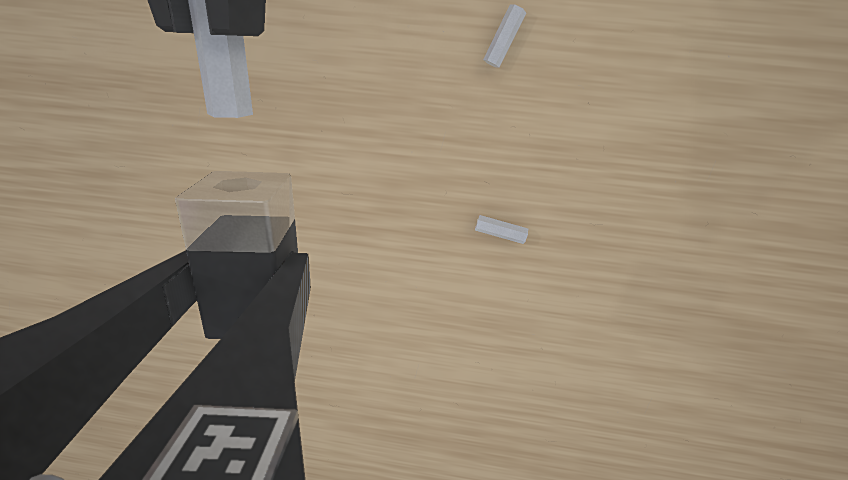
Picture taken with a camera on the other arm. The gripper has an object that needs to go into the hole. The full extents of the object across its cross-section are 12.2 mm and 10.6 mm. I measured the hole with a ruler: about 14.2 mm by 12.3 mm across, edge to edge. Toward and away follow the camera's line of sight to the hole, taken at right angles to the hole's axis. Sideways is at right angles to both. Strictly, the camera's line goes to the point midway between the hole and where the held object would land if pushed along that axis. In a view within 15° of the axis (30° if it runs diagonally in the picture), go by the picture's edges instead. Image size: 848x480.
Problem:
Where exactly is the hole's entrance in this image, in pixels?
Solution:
[238, 184]

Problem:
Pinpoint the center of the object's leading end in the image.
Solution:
[230, 114]

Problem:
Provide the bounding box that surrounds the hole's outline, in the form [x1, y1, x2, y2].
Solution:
[213, 177, 261, 191]

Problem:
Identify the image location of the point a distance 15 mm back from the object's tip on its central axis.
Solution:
[222, 57]

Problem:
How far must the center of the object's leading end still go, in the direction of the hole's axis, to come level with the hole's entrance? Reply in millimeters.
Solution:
20.3 mm

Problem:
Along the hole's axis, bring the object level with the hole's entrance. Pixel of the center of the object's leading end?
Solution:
[240, 182]

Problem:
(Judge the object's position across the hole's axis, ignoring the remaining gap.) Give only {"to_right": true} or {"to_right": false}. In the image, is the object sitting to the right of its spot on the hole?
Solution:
{"to_right": true}

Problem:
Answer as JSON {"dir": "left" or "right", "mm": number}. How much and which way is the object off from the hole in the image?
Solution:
{"dir": "right", "mm": 0.7}

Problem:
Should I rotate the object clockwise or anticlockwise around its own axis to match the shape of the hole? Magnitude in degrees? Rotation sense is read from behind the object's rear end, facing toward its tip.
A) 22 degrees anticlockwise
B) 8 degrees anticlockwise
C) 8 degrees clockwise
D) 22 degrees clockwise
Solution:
A

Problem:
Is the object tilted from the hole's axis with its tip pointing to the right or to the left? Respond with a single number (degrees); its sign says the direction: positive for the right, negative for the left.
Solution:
0
